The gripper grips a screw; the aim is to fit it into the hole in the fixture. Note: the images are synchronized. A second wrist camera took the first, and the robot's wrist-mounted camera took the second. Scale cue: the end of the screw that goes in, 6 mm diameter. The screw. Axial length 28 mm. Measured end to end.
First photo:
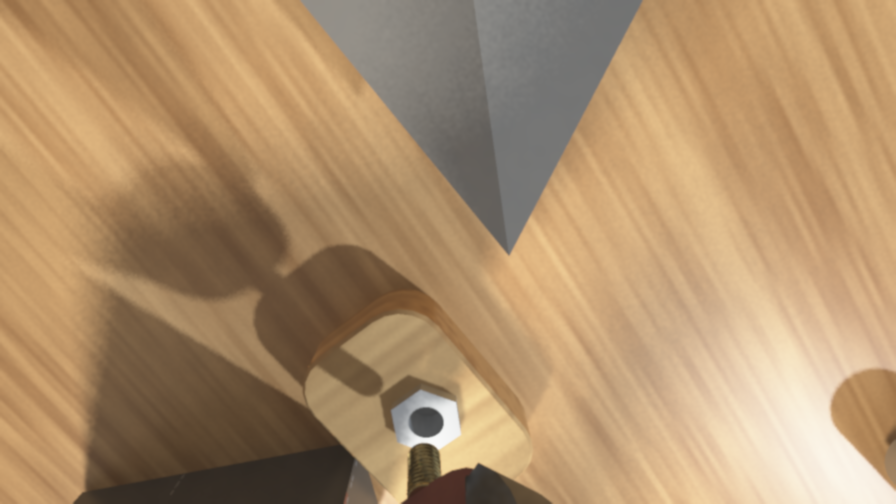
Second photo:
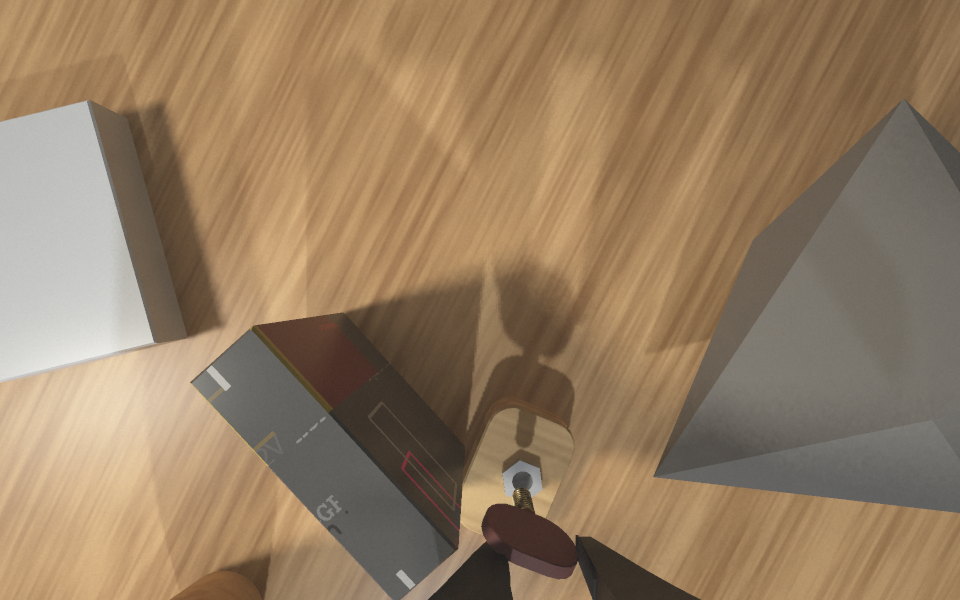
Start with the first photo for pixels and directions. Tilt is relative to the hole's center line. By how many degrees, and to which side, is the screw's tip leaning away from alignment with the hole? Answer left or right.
3 degrees, left
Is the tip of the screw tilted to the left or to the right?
The tip is tilted to the left.
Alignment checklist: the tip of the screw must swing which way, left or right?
right
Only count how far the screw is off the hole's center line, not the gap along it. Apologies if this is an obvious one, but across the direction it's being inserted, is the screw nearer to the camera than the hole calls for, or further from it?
further
